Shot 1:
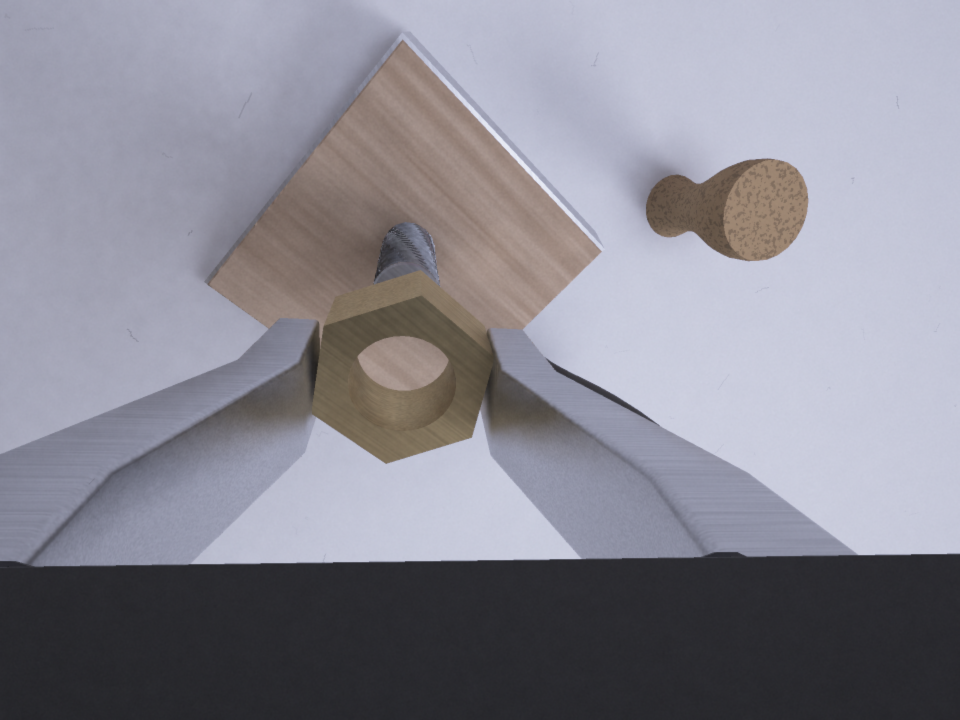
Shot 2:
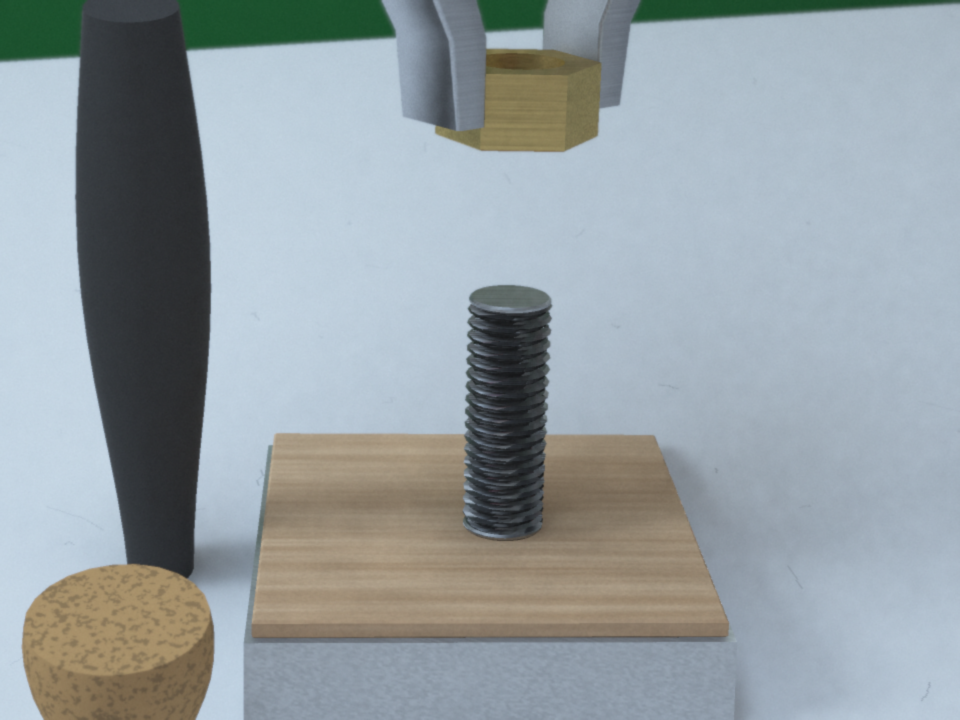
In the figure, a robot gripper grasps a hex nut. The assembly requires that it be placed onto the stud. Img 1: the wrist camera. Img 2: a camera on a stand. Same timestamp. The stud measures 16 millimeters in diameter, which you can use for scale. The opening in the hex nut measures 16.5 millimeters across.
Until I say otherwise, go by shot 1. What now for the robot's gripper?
It's lined up and straight, so push it straight on.
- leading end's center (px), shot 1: [404, 349]
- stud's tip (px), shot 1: [406, 295]
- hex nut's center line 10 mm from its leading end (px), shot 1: [403, 375]
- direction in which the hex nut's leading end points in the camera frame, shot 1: [-0.11, -0.42, 0.90]
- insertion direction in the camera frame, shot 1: [-0.11, -0.42, 0.90]
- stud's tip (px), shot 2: [510, 296]
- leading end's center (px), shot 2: [516, 136]
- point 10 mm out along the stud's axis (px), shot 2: [512, 244]
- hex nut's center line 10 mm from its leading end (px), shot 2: [518, 81]
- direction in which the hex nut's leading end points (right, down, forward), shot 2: [-0.03, 0.95, 0.32]
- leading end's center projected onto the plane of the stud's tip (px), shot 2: [511, 296]
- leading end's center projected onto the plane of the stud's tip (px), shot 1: [406, 295]
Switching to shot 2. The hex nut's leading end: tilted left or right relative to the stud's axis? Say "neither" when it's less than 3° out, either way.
neither
